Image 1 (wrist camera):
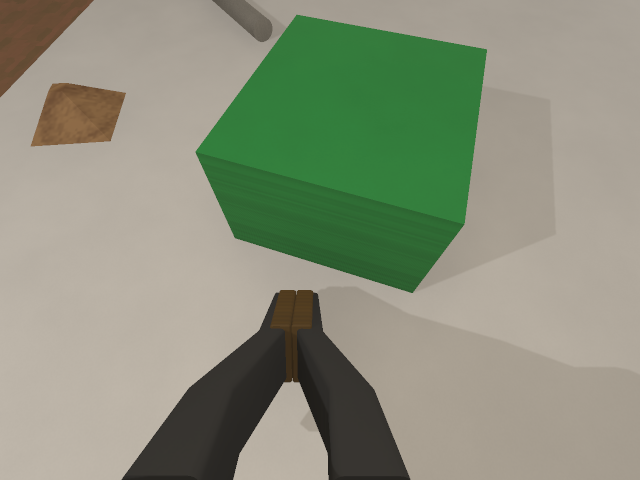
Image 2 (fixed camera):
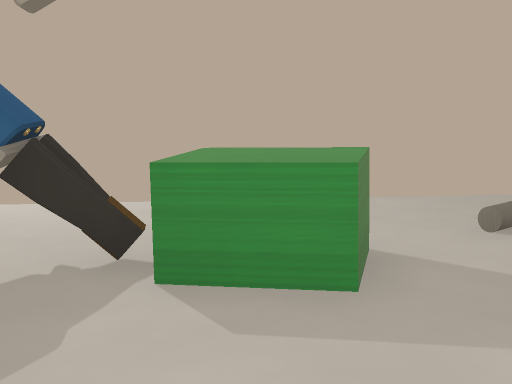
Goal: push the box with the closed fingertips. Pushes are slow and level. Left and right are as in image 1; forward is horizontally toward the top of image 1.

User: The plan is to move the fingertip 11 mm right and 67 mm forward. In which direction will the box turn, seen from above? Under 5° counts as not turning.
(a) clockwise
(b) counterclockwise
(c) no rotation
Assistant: a
